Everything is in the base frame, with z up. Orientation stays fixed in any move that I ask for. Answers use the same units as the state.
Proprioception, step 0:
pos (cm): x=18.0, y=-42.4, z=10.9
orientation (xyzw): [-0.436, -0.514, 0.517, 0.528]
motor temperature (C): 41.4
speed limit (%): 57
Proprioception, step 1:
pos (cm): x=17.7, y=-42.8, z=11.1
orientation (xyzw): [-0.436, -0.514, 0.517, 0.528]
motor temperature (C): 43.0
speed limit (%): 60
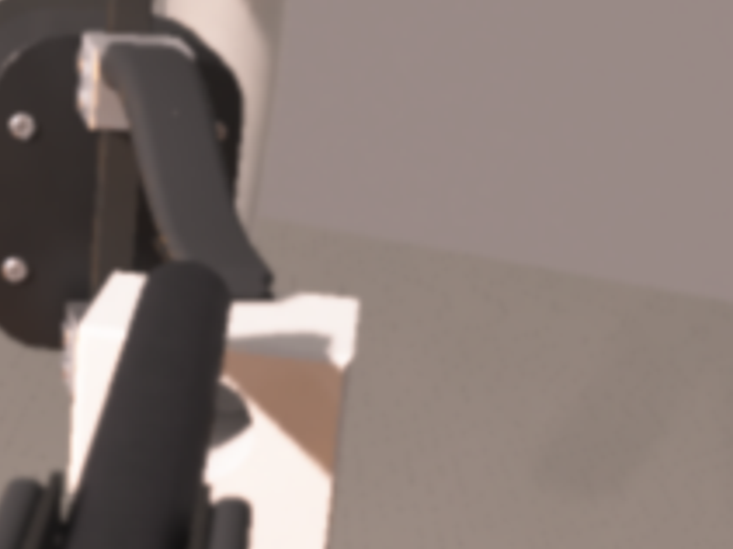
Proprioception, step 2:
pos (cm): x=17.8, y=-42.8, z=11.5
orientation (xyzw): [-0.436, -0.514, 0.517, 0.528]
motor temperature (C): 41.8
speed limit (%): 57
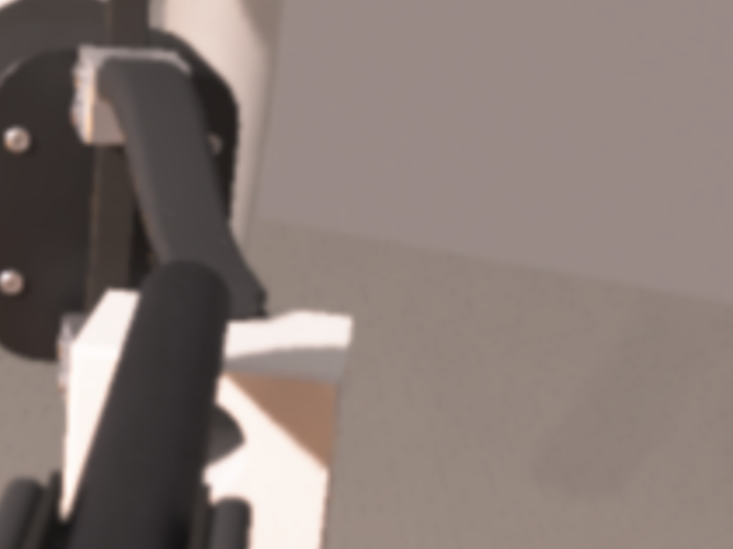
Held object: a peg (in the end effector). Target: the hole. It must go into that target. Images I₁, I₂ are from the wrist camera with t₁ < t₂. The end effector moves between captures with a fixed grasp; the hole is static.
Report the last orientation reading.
[-0.436, -0.514, 0.517, 0.528]
